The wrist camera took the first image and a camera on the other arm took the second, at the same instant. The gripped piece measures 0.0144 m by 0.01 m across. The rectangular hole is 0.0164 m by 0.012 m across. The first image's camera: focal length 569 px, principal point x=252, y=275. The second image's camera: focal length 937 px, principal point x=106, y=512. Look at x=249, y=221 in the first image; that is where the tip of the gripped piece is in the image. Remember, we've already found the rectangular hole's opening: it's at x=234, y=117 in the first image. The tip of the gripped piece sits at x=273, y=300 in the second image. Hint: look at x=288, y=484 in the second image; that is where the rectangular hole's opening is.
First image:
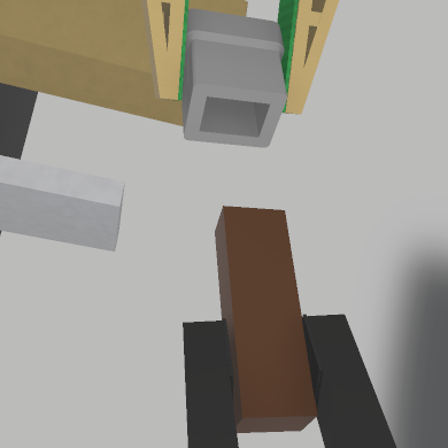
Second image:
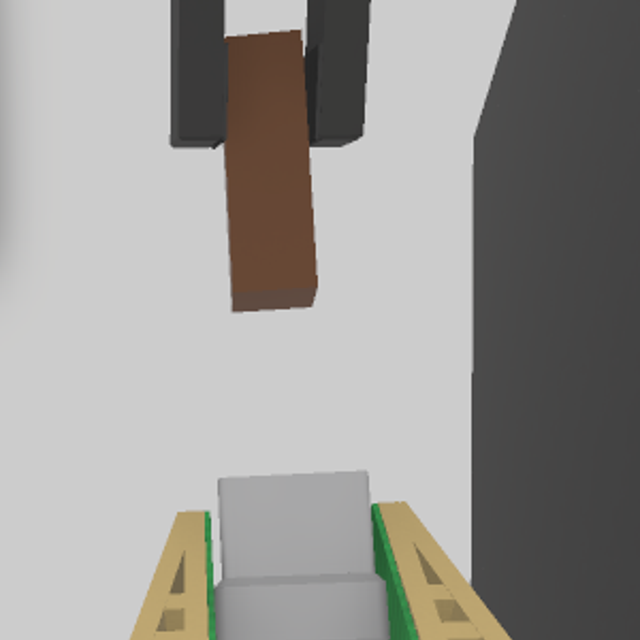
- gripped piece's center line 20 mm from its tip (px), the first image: x=258, y=297
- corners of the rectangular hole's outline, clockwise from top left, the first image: x=206, y=96, x=270, y=104, x=258, y=137, x=199, y=131
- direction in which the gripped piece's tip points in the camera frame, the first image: [-0.10, -0.86, 0.50]
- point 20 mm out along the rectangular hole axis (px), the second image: x=282, y=370
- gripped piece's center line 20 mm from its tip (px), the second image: x=267, y=192
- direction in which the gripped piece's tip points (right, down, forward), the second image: [0.03, 0.99, -0.14]
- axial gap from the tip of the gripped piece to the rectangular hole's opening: 32.9 mm
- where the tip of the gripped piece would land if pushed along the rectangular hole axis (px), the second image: x=283, y=484
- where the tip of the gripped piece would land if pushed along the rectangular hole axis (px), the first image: x=237, y=118

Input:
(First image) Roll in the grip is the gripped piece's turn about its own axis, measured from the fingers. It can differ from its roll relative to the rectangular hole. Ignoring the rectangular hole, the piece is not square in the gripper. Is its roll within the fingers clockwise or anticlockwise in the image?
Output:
Clockwise

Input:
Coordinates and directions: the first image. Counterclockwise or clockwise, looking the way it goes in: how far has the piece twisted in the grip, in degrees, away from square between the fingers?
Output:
clockwise, 9 degrees

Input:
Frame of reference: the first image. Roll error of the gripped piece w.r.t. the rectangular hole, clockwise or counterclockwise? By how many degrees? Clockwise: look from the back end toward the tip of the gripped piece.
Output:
0 degrees

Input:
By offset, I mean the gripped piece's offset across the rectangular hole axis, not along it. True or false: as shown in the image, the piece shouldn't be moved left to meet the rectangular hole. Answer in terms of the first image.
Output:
False

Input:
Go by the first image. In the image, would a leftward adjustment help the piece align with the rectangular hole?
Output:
Yes

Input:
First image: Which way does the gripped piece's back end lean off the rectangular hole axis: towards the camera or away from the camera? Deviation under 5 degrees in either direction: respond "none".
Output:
none

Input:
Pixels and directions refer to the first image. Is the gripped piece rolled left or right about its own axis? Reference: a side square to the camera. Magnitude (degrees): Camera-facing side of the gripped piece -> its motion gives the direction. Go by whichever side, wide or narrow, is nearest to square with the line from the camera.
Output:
18 degrees right
